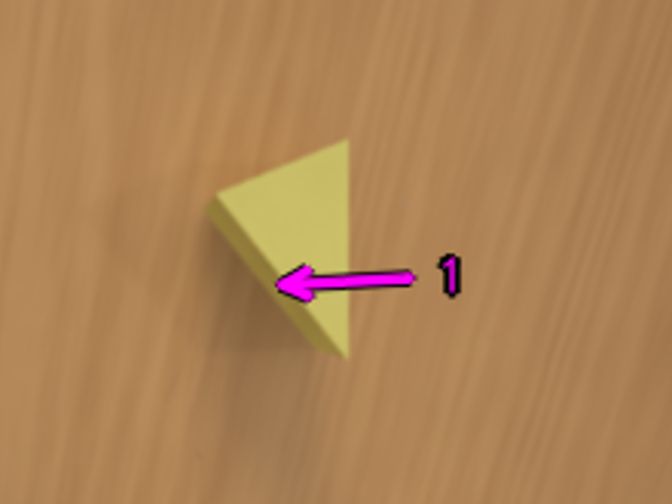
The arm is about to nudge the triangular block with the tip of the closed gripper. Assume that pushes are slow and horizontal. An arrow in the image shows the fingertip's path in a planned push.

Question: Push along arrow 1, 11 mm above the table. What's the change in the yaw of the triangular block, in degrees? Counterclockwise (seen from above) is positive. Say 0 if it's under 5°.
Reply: -29
